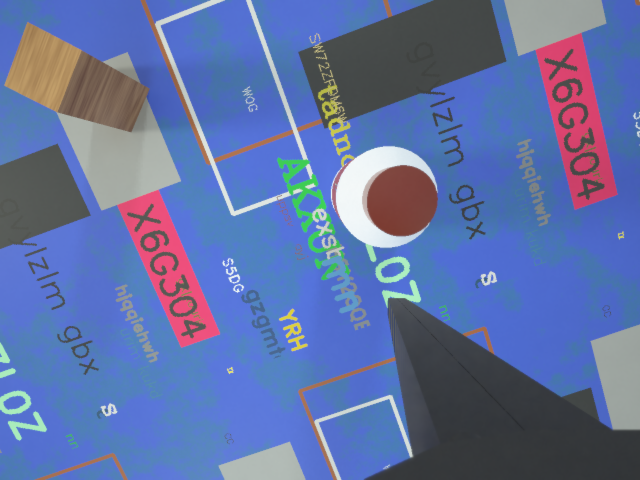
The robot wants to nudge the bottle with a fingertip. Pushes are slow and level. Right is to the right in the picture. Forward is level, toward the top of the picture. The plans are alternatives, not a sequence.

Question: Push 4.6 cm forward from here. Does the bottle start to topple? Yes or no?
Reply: Yes

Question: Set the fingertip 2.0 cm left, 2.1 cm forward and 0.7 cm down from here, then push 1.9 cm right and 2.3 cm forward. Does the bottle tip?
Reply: Yes

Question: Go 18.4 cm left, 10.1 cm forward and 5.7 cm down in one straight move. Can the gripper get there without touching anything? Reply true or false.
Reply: false

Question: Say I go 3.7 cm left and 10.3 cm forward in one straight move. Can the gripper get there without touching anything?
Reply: No

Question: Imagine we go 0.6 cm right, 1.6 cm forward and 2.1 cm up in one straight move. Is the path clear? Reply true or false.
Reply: true

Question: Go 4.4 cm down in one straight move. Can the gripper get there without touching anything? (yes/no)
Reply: yes

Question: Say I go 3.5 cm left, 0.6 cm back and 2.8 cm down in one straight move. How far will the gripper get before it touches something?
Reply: All the way
